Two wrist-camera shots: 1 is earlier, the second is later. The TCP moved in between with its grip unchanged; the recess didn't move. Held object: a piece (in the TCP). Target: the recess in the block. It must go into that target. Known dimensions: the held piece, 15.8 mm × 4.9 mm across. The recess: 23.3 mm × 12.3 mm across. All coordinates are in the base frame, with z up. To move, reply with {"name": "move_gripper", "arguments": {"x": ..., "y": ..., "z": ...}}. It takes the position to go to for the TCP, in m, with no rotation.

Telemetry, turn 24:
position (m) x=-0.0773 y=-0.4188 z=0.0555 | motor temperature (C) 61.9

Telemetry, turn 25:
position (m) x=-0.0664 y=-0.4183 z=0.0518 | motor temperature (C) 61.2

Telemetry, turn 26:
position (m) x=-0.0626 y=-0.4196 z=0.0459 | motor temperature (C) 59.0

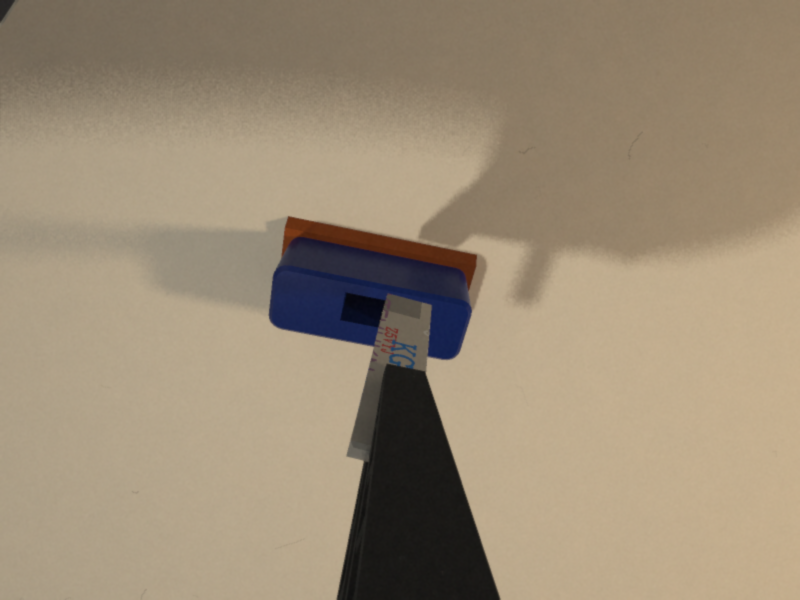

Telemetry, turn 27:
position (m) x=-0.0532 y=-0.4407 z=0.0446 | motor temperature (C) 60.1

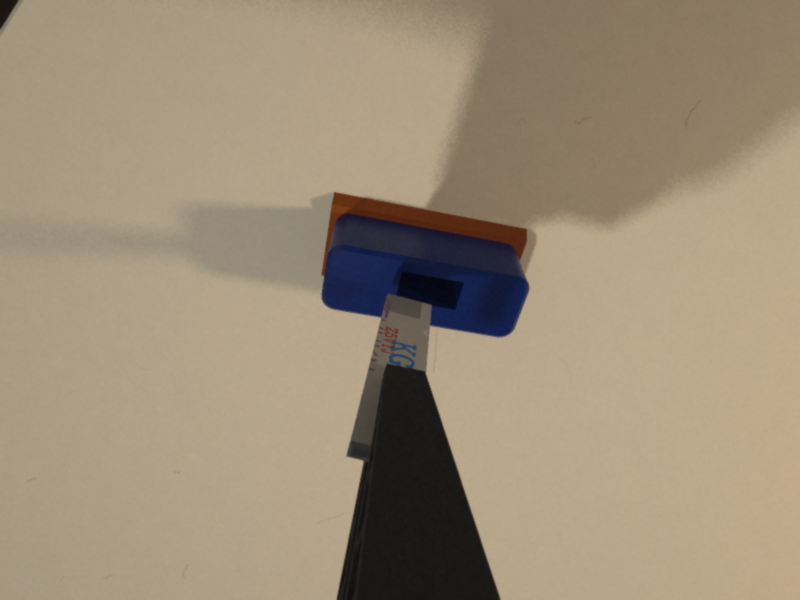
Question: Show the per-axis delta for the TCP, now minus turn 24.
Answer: x=0.0241 y=-0.0219 z=-0.0109
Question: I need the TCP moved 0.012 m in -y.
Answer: {"name": "move_gripper", "arguments": {"x": -0.0532, "y": -0.4527, "z": 0.0446}}
